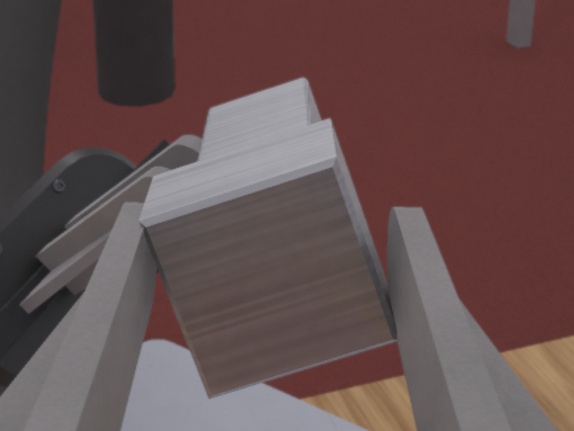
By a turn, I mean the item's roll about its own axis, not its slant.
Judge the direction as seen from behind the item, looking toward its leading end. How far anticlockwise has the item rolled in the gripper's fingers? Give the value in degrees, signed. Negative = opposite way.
20
